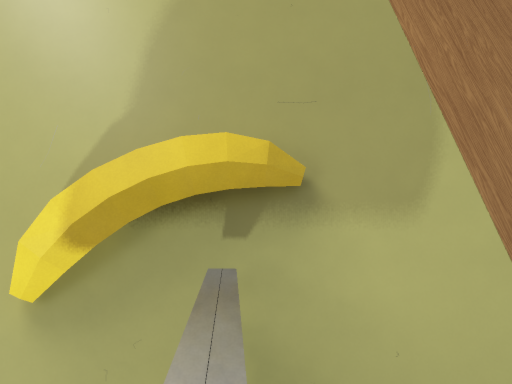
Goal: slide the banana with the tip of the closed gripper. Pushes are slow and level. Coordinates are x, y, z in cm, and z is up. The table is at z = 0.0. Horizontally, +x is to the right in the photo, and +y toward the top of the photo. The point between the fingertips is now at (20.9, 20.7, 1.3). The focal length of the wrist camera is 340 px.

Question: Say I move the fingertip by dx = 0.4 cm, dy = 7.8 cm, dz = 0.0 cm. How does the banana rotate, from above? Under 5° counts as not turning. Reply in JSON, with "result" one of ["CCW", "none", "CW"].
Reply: {"result": "CCW"}
